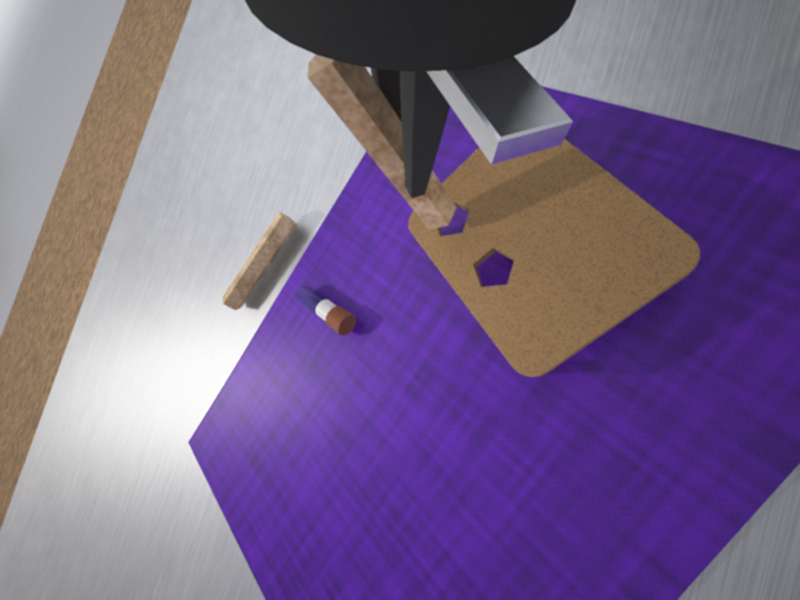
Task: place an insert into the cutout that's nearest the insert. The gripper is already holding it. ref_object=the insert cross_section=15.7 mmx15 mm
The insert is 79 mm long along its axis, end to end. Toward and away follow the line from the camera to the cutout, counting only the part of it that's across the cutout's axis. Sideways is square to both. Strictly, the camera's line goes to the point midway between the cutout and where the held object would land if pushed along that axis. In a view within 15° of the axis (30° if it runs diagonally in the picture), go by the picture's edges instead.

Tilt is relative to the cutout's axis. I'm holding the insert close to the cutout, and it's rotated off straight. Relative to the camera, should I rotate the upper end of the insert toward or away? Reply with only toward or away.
toward
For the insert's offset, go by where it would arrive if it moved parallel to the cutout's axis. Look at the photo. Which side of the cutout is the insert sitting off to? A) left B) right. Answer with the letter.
A
